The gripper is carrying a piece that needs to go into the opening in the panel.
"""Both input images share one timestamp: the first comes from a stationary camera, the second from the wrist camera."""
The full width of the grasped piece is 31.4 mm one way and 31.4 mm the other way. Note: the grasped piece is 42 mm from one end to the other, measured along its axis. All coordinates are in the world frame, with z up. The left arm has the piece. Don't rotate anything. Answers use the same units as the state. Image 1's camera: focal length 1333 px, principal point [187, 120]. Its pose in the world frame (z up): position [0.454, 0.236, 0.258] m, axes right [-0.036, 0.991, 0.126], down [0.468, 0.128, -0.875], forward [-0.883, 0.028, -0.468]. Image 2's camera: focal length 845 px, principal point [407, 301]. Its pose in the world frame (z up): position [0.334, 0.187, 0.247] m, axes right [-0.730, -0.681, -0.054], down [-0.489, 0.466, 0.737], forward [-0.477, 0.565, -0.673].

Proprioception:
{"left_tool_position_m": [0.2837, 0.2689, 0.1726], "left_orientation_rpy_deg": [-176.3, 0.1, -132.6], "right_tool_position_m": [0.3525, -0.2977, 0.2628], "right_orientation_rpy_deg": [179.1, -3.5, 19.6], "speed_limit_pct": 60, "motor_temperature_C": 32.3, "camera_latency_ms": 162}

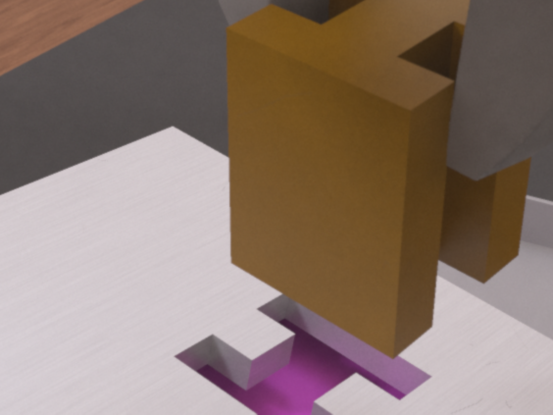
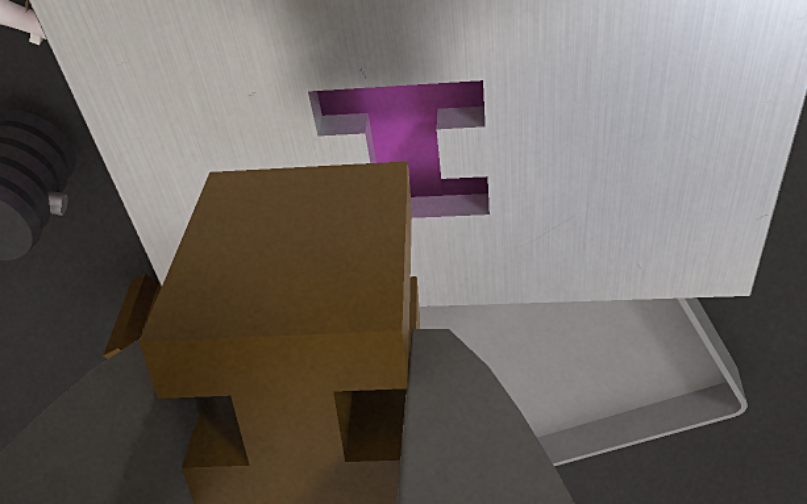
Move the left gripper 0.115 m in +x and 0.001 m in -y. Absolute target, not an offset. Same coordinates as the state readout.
[0.3987, 0.2679, 0.1726]

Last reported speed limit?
60%

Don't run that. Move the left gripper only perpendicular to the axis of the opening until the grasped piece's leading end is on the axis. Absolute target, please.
[0.2719, 0.2637, 0.1726]
